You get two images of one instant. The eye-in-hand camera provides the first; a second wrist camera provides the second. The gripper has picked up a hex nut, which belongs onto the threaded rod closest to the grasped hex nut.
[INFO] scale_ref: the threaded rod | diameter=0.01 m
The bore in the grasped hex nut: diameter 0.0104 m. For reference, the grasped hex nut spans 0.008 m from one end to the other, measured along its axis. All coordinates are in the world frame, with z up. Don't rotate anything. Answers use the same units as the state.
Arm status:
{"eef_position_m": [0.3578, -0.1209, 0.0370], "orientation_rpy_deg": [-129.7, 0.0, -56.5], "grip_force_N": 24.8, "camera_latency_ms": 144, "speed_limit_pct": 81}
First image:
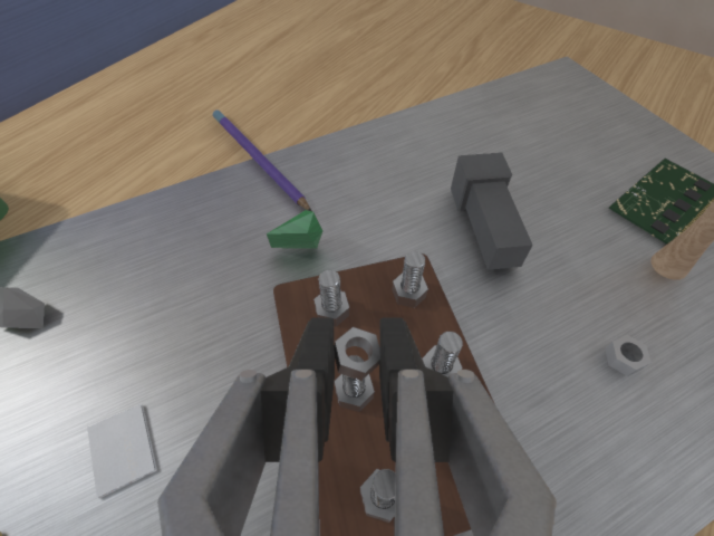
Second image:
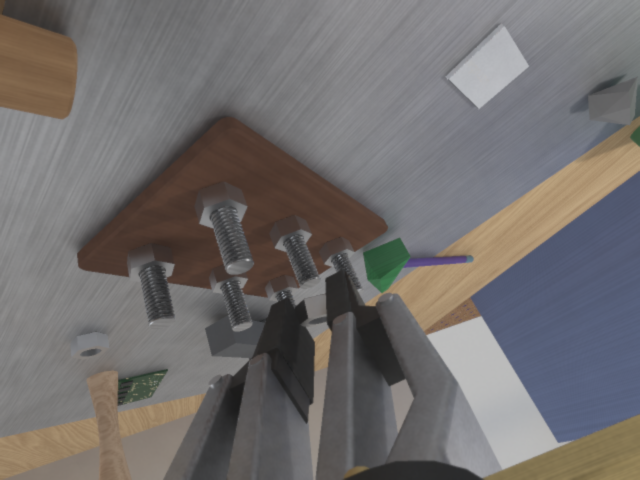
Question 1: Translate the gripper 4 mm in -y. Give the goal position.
[0.3578, -0.1249, 0.0370]
